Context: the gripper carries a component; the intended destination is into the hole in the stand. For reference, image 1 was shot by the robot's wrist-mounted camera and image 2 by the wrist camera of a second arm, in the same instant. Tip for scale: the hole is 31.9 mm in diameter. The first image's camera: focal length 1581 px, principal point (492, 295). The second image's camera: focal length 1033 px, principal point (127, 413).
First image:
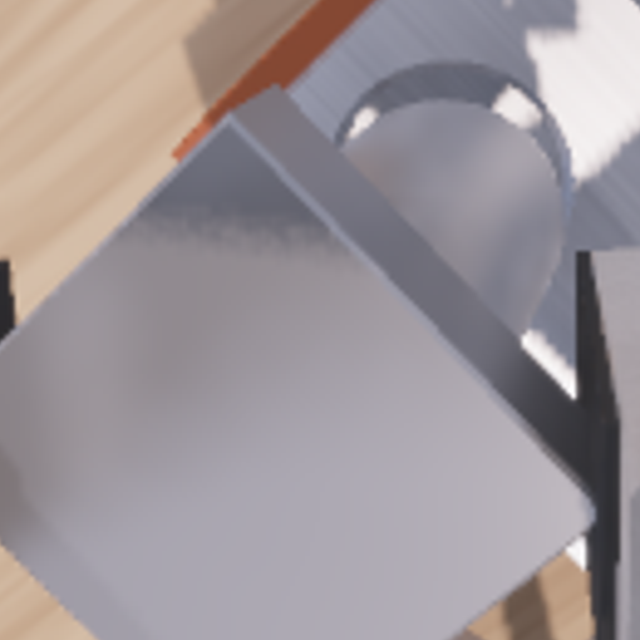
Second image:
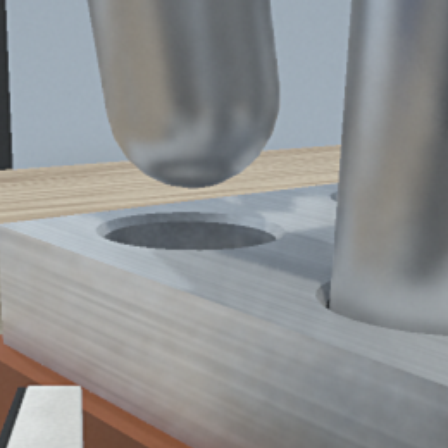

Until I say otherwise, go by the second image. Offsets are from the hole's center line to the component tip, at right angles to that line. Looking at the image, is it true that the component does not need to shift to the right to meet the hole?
Yes
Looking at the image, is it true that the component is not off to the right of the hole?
No
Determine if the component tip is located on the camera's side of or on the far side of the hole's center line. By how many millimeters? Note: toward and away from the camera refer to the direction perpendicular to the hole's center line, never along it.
far side, 0.5 mm
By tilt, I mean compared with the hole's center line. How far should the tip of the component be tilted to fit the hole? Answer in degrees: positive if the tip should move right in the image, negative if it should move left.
-10°
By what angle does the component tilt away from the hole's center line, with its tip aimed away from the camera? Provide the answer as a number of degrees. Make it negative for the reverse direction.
-1
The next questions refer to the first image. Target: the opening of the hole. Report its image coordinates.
(450, 184)
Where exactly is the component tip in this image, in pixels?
(466, 192)
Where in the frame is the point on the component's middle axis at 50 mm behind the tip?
(375, 308)
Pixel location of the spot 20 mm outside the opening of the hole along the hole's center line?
(445, 222)
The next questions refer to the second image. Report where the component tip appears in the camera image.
(204, 185)
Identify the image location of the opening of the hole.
(190, 229)
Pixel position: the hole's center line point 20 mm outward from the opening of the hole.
(192, 117)
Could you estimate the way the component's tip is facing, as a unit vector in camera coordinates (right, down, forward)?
[0.17, 0.93, 0.33]
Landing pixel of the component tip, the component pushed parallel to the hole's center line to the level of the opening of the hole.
(203, 229)
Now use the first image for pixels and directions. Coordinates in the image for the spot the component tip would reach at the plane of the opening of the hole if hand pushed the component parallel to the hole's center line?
(467, 178)
